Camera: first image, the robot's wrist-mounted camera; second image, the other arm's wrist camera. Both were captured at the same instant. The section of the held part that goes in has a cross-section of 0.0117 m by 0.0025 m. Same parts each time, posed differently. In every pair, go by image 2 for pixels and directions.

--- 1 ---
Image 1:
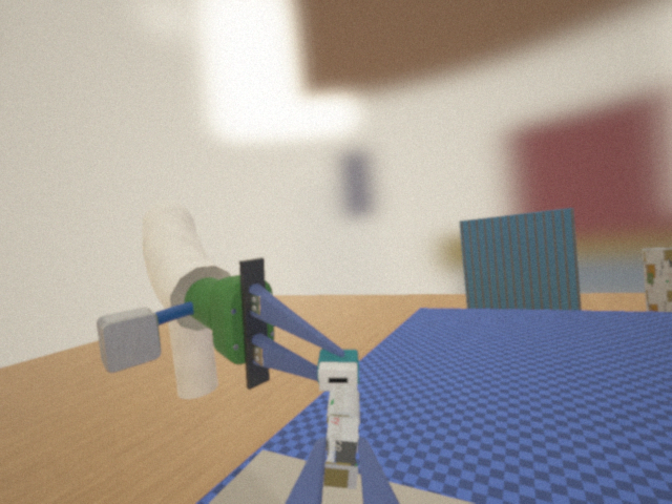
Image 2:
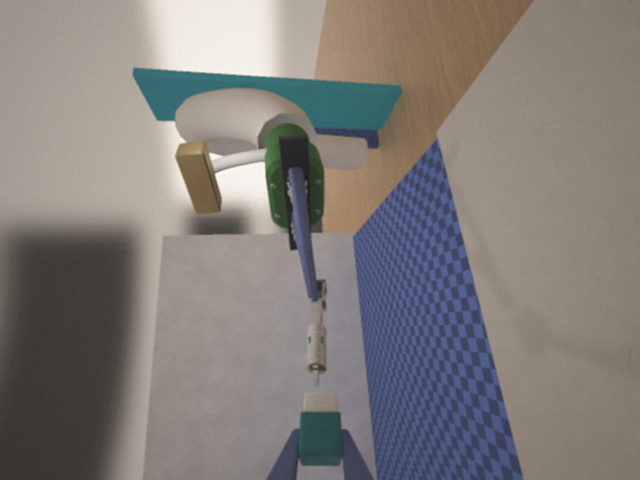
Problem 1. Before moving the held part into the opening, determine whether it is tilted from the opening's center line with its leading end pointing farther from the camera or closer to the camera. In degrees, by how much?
1° farther
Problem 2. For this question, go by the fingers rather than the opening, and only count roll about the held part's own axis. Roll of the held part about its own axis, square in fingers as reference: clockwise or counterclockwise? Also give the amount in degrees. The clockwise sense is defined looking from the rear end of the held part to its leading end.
4° clockwise
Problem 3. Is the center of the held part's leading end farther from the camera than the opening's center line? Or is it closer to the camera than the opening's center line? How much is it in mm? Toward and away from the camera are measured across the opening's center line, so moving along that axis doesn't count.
4.3 mm farther
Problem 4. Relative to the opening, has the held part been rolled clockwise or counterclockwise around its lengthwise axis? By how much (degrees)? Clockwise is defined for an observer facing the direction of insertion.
4° clockwise

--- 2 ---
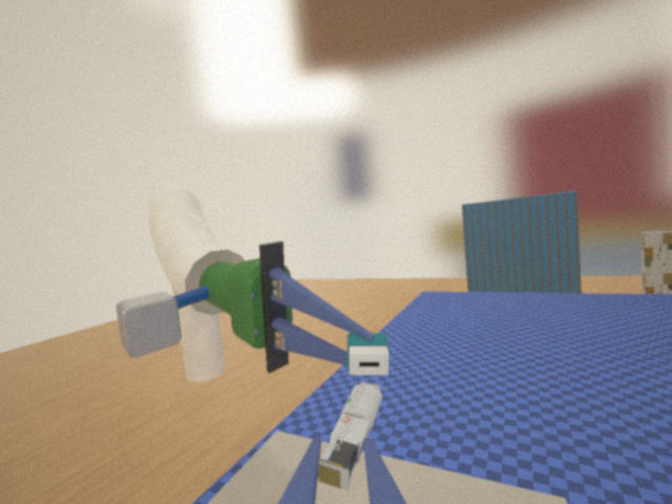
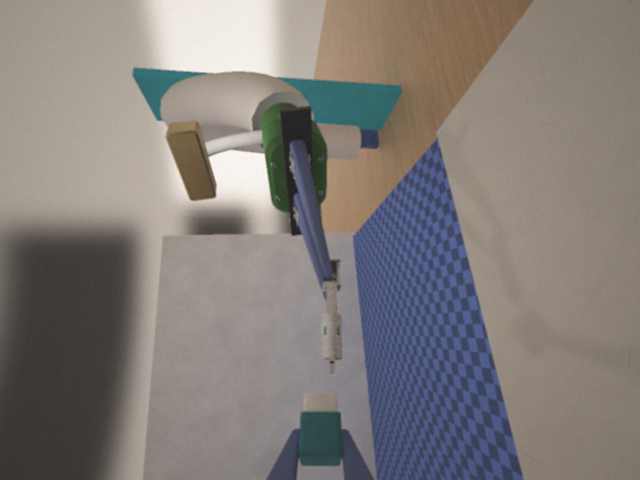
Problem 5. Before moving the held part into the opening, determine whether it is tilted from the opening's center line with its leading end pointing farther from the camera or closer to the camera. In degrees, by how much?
19° farther
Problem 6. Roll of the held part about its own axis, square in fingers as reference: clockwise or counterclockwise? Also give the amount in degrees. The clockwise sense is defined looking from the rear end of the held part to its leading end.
0°
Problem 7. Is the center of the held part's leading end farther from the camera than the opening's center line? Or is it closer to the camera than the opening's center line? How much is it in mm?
0.1 mm closer
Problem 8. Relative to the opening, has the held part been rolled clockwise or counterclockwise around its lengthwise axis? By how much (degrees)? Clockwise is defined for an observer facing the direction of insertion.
0°

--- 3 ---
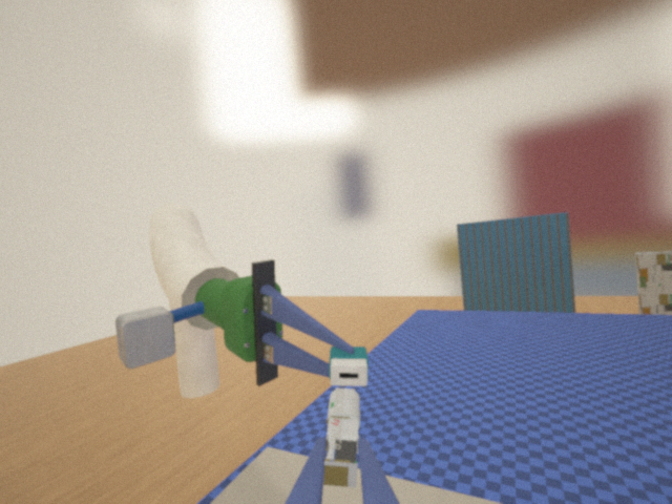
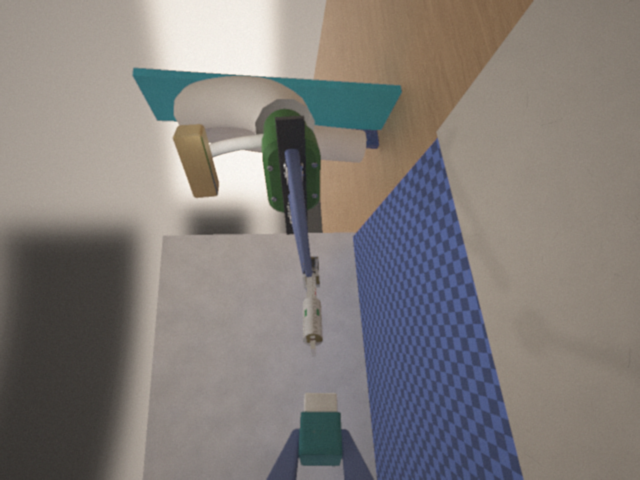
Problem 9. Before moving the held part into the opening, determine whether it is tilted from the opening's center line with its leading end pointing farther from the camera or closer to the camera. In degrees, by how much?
2° farther
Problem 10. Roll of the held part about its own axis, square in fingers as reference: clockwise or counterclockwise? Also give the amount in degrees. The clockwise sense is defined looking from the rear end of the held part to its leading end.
2° clockwise
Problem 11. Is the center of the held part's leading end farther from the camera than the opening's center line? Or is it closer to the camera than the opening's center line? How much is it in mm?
2.8 mm closer
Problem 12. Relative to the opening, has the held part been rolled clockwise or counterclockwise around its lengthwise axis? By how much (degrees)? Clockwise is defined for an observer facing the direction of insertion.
2° clockwise
